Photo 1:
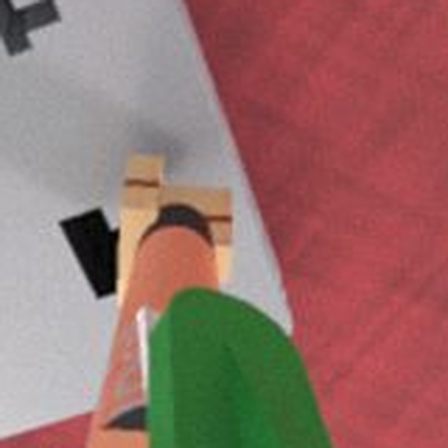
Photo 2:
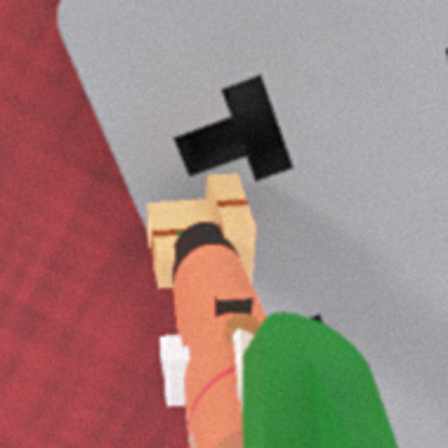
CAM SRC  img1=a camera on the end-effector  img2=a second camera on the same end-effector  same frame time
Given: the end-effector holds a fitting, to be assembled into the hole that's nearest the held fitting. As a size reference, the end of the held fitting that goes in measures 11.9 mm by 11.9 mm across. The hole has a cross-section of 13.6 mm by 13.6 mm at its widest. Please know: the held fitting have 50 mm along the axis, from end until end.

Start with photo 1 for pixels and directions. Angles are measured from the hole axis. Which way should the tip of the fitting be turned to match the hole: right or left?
Left
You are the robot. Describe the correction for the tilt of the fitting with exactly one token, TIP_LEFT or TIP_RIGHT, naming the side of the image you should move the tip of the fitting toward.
TIP_LEFT
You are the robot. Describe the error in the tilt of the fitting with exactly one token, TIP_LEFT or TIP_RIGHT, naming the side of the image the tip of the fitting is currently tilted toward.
TIP_RIGHT
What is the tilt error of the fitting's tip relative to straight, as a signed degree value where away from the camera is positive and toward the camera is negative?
+10°
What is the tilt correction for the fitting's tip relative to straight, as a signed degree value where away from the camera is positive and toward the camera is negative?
-10°
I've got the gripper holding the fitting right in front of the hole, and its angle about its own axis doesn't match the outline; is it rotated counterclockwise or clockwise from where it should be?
It's rotated 22° clockwise from where it should be.
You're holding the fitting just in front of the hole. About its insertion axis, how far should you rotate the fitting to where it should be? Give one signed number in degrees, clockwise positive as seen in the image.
-22°
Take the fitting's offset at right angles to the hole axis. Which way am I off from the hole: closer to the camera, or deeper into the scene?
Closer to the camera.
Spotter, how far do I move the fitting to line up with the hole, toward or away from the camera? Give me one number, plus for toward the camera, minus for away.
-8.0 mm
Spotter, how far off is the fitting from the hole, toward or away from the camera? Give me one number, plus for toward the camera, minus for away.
+8.0 mm
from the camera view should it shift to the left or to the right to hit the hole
to the left
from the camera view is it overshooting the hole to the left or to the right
to the right
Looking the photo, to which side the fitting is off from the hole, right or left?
Right
